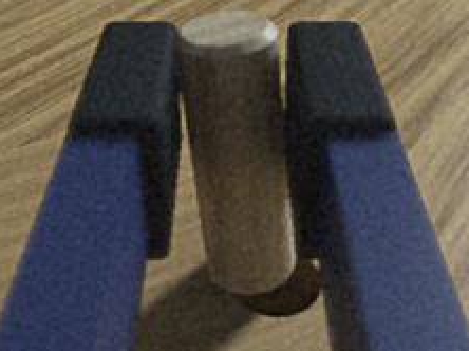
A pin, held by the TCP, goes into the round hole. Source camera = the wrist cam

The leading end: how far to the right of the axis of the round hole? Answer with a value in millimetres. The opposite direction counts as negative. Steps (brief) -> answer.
Leading end at (251, 267), round hole at (275, 279)
Gap along the axis ≈ 0.7 mm
Pushed straight in, it lands at (251, 270)
Its miss has a component of 24.8 px to the left
Scale that way ≈ 7.17 px/mm
Offset = 24.8 / 7.17 = 3.5 mm
Answer: -3.5
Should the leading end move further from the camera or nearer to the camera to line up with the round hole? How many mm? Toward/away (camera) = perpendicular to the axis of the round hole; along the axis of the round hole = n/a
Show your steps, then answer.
Leading end at (251, 267), round hole at (275, 279)
Gap along the axis ≈ 0.7 mm
Pushed straight in, it lands at (251, 270)
Its miss has a component of 7.7 px further from the camera
Scale that way ≈ 5.5 px/mm
Offset = 7.7 / 5.5 = 1.4 mm
Answer: Nearer, 1.4 mm
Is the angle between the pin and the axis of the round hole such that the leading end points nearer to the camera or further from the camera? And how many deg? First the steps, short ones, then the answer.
If it were straight, the pin would be seen about 43° from end-on
It's seen about 47° from end-on
Its back end leans 47 - 43 = 4° further from the camera, so its leading end points nearer to the camera
Answer: Nearer, 4°
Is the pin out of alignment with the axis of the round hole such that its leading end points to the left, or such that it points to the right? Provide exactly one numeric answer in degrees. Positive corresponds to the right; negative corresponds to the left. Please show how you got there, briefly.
Leading end at (251, 267)
30 mm back along its center line: (230, 77)
If it were straight, that would be at (254, 84)
The difference has a component of 25.5 px to the left
At about 8.35 px/mm, that's 25.5 / 8.35 = 3.1 mm
Its back end leans asin(3.1 / 30) = 6° that way, so its leading end points to the right
Answer: 6
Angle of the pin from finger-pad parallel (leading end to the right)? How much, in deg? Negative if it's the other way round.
6
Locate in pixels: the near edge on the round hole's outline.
(275, 317)
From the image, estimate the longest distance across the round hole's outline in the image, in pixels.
92 px
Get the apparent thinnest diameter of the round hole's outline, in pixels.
71 px
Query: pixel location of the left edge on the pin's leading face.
(215, 268)
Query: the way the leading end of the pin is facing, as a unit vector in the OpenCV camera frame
[0.10, 0.89, 0.44]
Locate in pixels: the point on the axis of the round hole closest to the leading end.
(276, 275)
